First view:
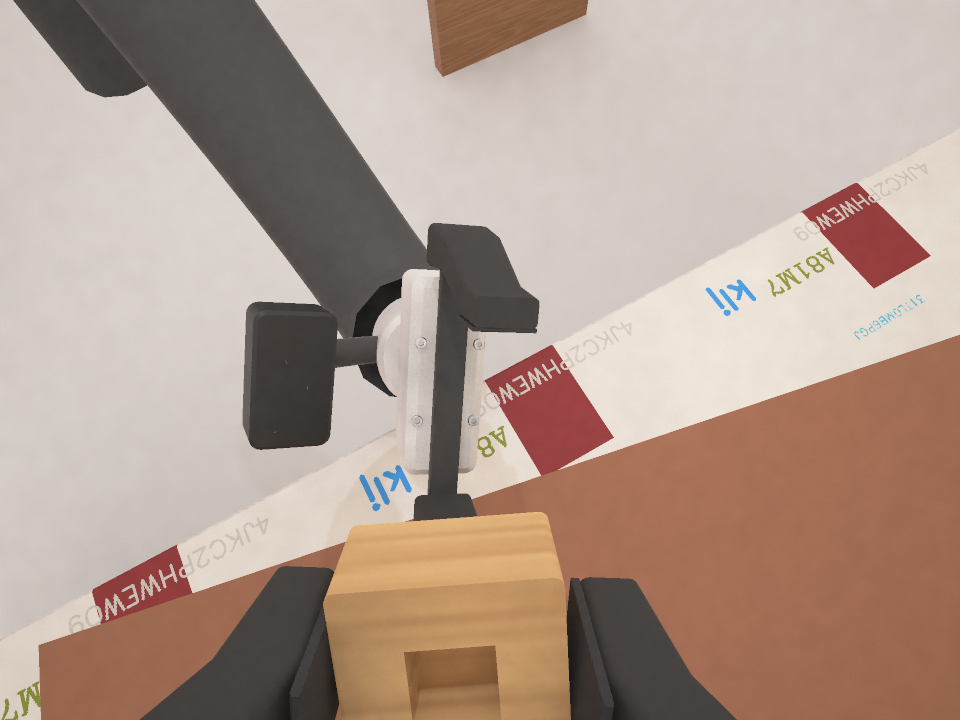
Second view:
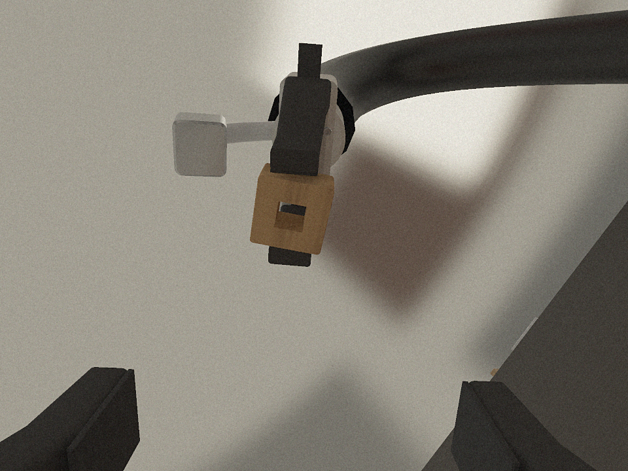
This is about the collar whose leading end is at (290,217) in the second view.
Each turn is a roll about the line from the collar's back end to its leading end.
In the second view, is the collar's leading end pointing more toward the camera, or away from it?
Toward

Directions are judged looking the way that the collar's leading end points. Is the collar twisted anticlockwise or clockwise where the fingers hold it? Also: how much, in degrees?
Anticlockwise, 7°
